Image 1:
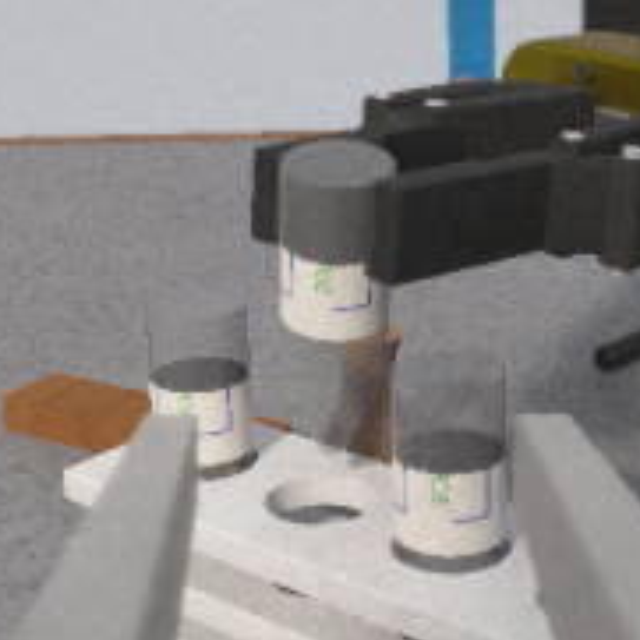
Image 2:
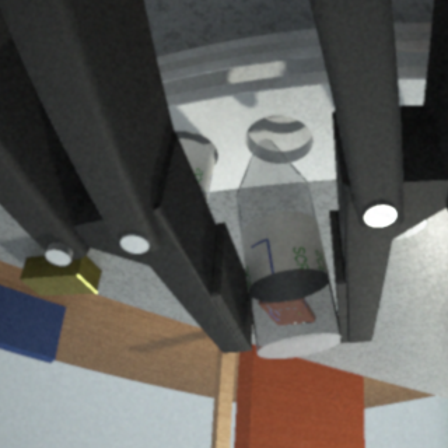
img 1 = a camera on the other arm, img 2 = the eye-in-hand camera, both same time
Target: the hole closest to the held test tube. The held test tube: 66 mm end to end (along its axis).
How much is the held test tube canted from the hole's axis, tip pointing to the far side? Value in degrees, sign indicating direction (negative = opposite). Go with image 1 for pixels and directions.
12
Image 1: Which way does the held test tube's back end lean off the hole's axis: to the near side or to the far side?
Near side
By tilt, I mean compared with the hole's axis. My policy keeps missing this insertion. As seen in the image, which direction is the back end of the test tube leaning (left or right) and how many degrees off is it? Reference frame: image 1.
Right, 3 degrees
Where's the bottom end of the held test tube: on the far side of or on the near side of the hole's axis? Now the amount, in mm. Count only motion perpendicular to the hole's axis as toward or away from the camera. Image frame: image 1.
Far side, 7.0 mm
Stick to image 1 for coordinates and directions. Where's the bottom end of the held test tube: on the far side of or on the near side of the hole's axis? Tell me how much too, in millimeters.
Far side, 7.0 mm
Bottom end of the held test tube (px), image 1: (330, 448)
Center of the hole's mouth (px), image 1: (320, 499)
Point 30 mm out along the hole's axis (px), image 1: (314, 363)
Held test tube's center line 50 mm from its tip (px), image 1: (336, 236)
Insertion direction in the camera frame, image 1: [0.04, 0.96, 0.28]
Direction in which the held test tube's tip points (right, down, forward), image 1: [-0.02, 0.88, 0.47]
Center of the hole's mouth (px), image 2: (279, 141)
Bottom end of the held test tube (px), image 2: (264, 144)
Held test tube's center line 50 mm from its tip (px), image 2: (289, 289)
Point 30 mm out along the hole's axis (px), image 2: (273, 210)
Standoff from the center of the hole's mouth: 8.3 mm
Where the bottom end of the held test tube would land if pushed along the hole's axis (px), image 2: (266, 127)
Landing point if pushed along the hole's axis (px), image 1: (332, 484)
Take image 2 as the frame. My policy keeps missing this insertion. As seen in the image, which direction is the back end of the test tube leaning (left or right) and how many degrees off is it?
Right, 12 degrees
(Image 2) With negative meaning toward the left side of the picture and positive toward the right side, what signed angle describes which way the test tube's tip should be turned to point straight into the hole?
+12°
